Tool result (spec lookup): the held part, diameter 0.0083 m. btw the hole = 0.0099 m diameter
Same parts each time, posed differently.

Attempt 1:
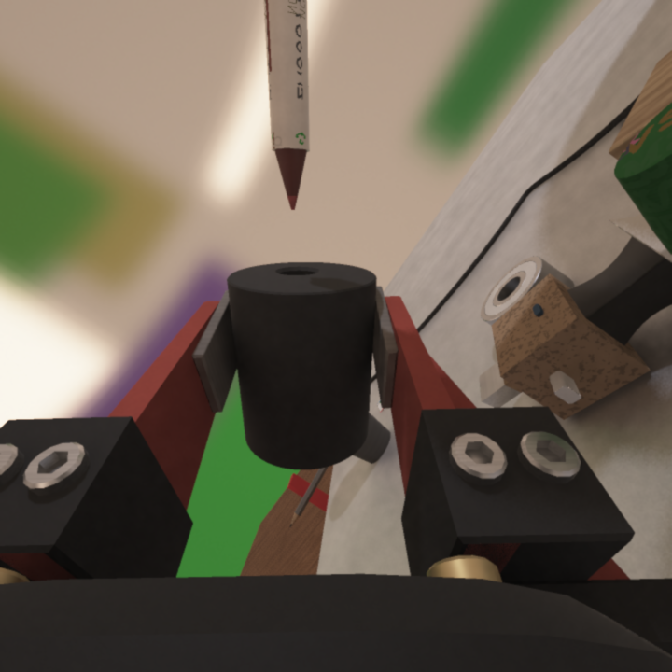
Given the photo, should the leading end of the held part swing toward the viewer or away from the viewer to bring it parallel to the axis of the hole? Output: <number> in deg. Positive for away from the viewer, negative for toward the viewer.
0
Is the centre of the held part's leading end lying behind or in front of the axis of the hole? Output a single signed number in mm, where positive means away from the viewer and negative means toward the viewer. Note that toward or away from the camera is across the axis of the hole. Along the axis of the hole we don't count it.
-3.4
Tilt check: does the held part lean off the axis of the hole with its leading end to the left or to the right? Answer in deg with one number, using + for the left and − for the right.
0
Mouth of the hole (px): (297, 270)
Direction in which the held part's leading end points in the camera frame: [-0.01, 0.92, 0.39]

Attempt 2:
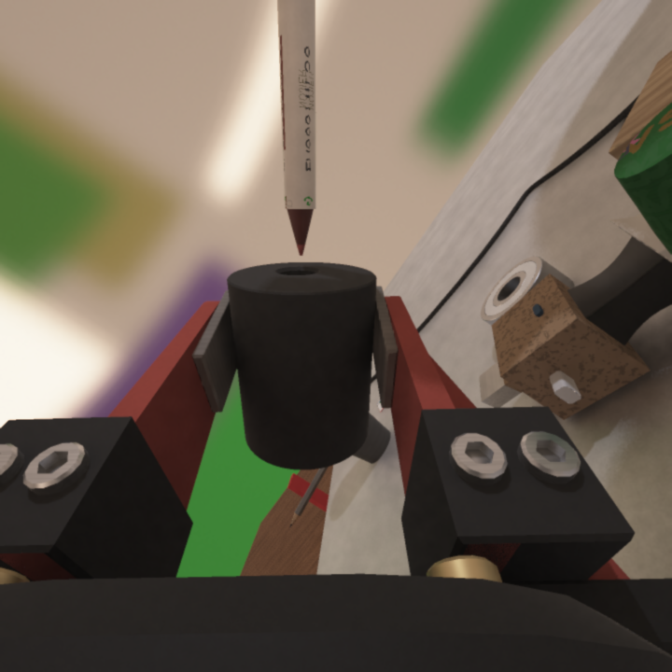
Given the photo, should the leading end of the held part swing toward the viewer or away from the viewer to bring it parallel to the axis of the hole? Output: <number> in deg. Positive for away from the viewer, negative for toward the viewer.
0
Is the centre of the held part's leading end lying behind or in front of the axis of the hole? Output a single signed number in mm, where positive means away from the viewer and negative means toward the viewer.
7.8
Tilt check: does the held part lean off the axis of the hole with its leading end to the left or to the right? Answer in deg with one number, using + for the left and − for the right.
1
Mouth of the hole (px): (297, 270)
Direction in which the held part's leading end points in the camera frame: [-0.02, 0.92, 0.38]

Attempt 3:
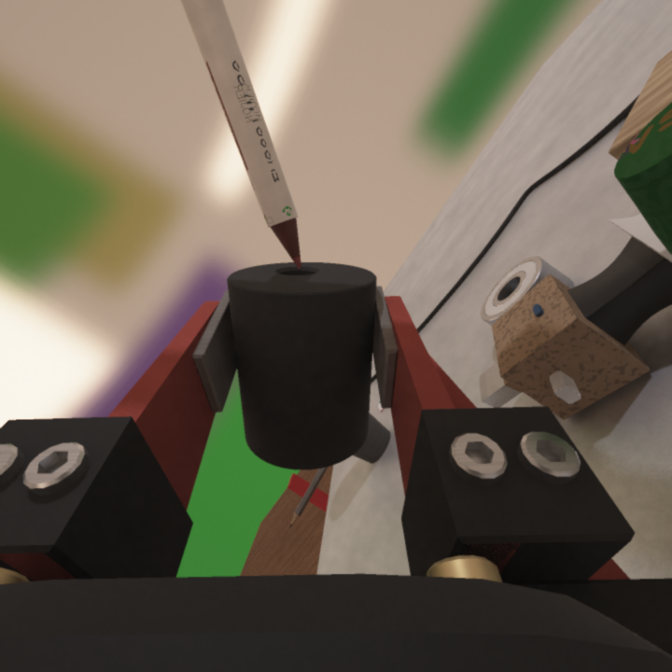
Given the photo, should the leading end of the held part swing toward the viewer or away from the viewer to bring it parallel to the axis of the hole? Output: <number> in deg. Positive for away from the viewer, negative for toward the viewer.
4
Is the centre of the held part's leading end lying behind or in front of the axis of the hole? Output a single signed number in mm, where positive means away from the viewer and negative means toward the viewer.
2.1
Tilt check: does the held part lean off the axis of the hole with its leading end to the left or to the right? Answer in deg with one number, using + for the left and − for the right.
-19
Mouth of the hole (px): (297, 270)
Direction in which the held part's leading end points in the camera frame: [0.32, 0.89, 0.33]

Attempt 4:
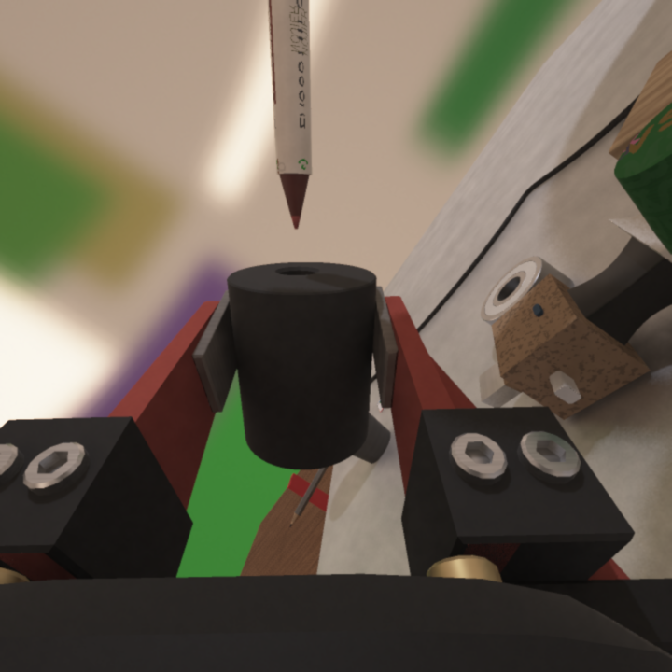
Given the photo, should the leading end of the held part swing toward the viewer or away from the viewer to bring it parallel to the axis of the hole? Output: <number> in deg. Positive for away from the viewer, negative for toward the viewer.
0
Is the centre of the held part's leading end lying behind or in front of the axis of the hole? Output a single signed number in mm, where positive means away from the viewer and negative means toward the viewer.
0.0
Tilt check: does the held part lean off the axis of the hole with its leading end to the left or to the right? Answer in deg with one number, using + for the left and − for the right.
0
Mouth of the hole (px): (297, 270)
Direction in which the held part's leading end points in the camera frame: [-0.01, 0.92, 0.38]

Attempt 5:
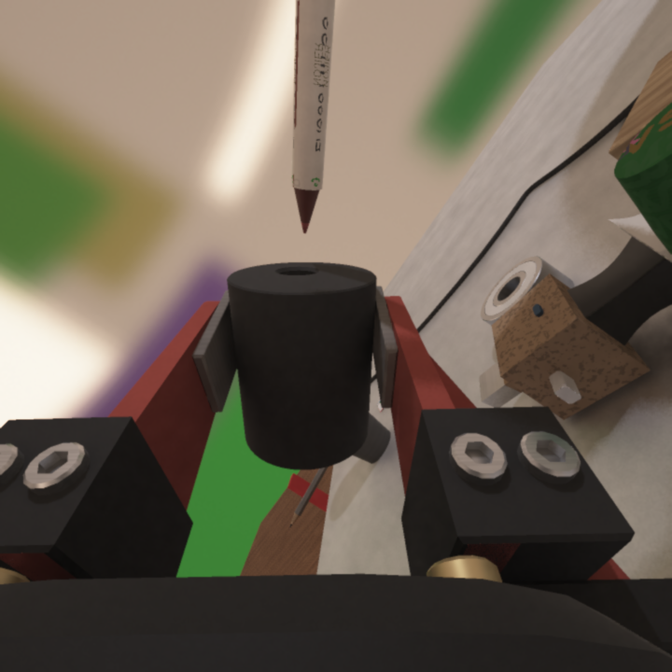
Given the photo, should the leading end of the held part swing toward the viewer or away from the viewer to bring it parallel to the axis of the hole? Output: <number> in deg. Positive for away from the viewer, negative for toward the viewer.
-11
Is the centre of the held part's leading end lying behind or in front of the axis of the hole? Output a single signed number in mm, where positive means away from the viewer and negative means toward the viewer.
12.7
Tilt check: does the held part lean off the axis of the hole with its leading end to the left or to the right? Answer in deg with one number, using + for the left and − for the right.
4
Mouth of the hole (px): (297, 270)
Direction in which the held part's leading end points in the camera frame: [-0.09, 0.84, 0.54]

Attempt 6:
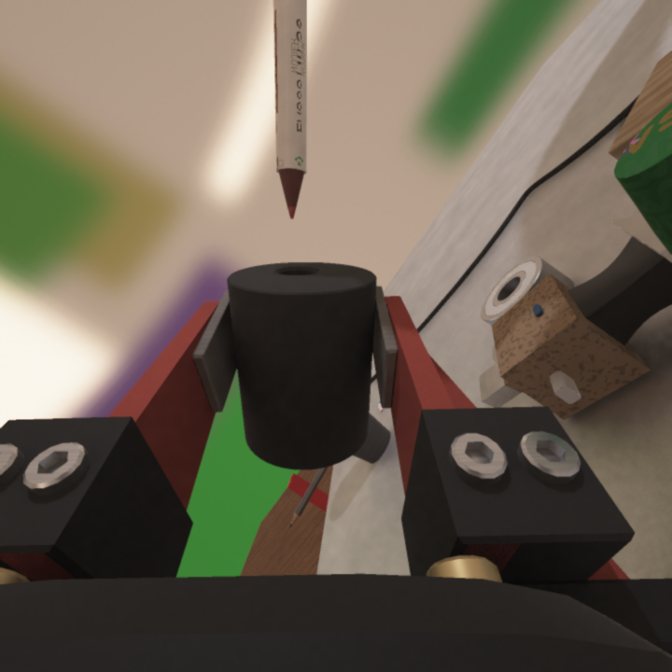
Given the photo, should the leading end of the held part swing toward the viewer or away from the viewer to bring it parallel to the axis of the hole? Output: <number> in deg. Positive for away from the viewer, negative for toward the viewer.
8
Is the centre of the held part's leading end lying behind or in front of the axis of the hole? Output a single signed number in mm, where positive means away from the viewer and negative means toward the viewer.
13.2
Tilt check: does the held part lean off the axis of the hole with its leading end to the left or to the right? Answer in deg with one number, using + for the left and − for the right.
2
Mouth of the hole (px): (297, 270)
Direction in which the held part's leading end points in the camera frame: [-0.02, 0.97, 0.24]

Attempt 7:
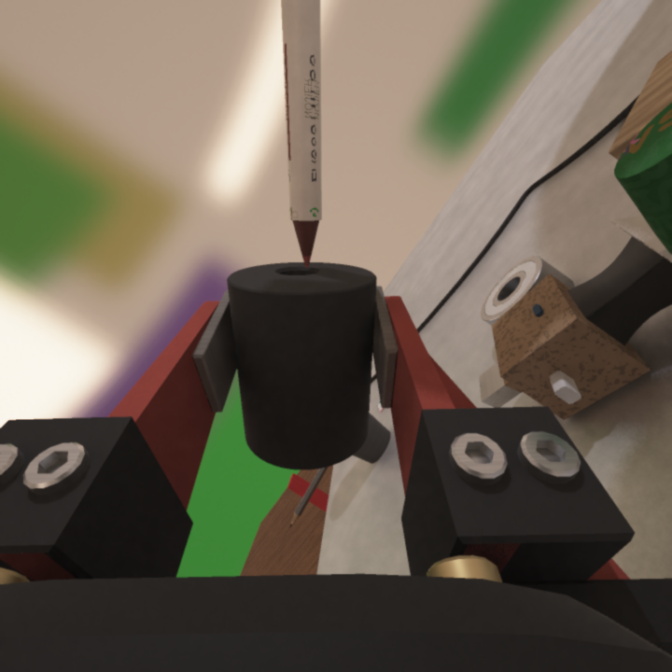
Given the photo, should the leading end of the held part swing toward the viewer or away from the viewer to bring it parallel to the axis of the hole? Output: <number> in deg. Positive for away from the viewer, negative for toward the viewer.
0
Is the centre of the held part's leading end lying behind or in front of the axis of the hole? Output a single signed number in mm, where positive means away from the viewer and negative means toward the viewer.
4.3
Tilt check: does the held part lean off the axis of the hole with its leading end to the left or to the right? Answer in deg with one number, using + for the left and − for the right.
0
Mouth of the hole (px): (297, 270)
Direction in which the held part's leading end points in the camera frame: [-0.01, 0.92, 0.38]

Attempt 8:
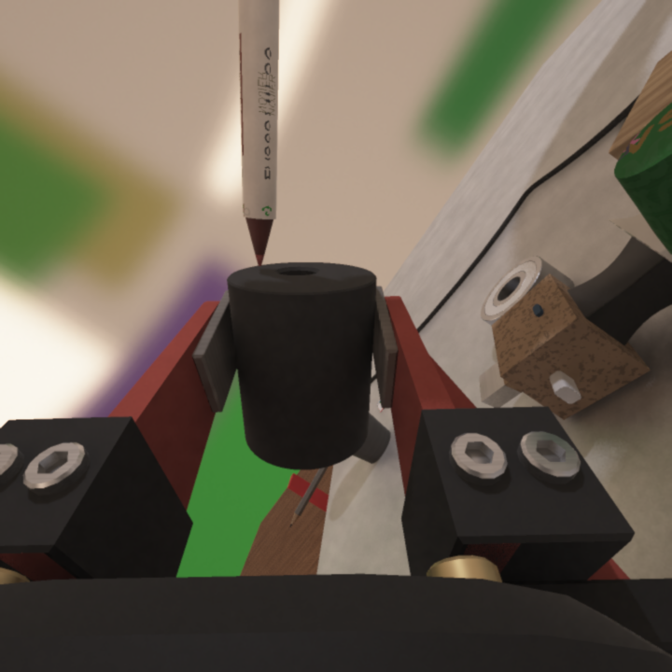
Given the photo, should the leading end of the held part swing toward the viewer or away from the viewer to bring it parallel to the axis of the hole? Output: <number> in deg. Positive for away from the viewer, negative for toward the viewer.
-2
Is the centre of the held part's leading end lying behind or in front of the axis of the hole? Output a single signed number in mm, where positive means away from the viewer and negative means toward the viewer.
4.1
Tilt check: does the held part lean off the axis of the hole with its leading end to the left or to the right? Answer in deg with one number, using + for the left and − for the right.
4
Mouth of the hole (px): (297, 270)
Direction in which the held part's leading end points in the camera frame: [-0.08, 0.91, 0.40]
